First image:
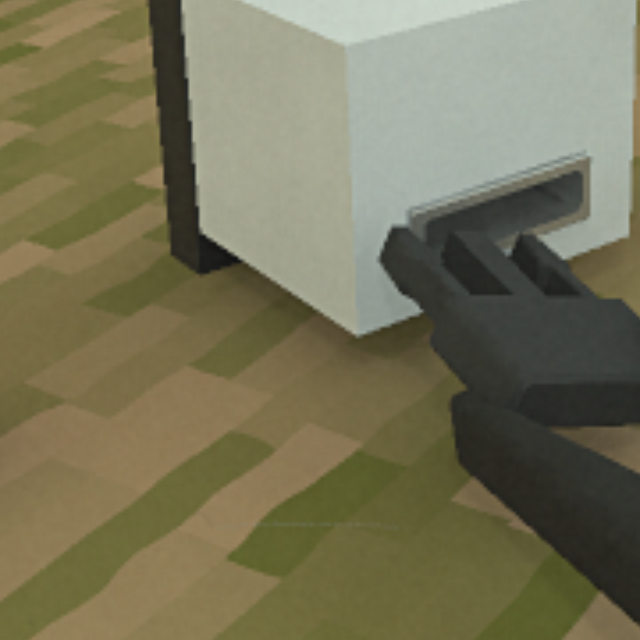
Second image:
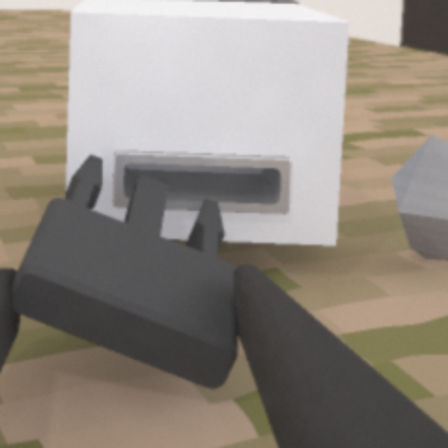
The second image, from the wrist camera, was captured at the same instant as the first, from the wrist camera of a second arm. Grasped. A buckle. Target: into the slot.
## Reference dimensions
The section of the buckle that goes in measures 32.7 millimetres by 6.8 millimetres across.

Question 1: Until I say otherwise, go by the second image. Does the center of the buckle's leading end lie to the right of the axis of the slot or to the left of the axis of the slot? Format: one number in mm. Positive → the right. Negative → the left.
-11
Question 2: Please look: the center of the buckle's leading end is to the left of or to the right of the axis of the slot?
left
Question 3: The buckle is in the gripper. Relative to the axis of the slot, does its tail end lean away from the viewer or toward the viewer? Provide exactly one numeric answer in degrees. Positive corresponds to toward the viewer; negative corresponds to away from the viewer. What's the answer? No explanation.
-9
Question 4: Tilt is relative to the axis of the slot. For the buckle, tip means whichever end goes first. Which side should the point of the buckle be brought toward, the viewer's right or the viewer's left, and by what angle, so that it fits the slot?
The viewer's left, 8°
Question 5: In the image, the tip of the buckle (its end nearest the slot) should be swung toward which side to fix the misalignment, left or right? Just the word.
left
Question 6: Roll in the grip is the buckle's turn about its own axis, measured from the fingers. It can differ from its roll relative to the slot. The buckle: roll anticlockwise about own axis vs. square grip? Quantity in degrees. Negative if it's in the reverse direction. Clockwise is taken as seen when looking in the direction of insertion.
-21
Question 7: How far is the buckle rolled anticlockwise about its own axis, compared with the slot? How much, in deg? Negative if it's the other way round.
-18
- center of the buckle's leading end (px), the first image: [457, 247]
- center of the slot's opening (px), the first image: [506, 216]
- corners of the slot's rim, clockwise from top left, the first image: [423, 221], [583, 168], [582, 210], [424, 266]
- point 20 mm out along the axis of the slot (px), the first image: [587, 258]
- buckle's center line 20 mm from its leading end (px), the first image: [524, 316]
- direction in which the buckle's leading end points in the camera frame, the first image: [-0.43, -0.54, 0.72]
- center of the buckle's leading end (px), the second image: [149, 191]
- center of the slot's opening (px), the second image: [202, 183]
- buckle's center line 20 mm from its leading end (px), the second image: [137, 246]
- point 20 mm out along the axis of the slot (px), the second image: [211, 218]
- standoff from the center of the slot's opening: 2 mm
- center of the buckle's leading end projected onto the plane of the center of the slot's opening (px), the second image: [148, 189]
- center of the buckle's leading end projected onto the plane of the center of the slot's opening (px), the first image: [451, 244]
